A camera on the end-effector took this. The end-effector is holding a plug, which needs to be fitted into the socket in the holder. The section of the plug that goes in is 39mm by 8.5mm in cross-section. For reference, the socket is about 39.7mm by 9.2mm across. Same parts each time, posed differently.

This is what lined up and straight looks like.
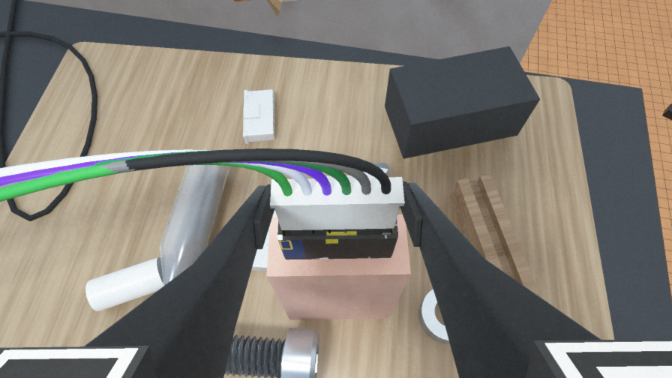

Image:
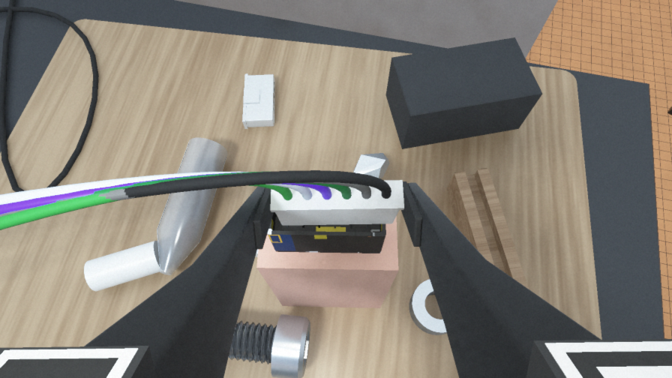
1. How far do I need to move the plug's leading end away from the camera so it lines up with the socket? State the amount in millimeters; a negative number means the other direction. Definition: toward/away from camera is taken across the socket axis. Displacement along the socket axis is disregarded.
-0.3
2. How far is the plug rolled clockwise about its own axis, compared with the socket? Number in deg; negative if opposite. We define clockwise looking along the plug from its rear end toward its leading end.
-2.0
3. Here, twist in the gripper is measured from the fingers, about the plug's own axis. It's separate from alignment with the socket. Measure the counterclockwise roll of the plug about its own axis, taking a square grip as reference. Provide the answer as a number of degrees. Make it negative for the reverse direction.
0.0
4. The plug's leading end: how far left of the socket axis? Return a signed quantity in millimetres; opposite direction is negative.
-3.8
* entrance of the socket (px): (326, 219)
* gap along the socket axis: 4.9 mm

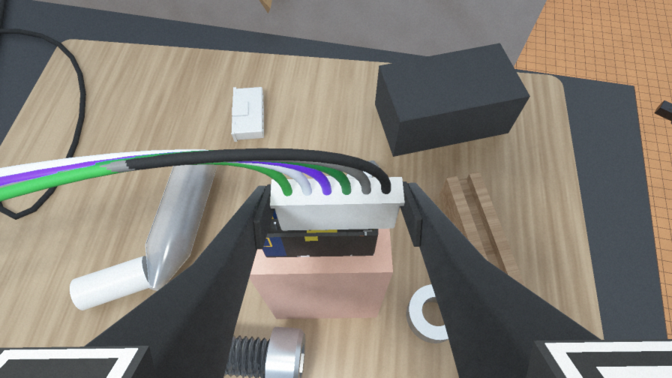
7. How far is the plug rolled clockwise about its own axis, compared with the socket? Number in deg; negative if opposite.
0.0
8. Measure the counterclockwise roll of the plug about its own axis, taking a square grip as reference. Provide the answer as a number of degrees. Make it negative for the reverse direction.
0.0
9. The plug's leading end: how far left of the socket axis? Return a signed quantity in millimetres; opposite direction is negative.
-7.2
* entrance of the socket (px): (316, 220)
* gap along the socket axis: 1.5 mm

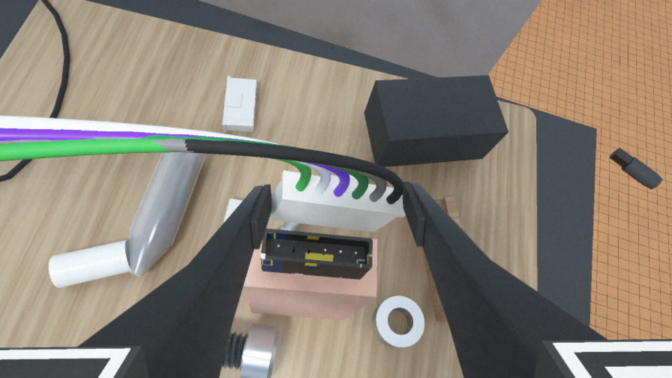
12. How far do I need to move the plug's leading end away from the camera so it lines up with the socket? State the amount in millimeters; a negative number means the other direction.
-6.4
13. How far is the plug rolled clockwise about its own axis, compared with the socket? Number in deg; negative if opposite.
-3.6
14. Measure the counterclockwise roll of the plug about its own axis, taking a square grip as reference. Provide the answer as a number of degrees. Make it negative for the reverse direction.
-0.5
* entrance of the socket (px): (317, 248)
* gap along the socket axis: 19.2 mm

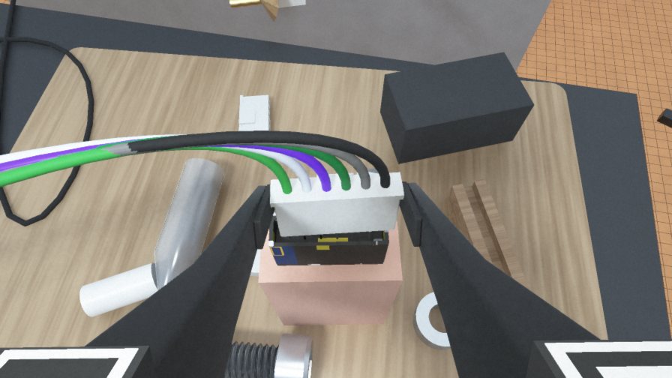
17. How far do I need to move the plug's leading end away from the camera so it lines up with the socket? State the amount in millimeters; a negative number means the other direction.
0.2
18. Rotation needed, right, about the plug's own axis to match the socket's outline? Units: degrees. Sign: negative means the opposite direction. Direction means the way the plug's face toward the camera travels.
-3.0
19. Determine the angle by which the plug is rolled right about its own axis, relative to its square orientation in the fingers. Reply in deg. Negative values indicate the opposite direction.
3.0
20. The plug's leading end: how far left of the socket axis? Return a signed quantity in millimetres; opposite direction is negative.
-3.1
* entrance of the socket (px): (328, 229)
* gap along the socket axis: 6.0 mm
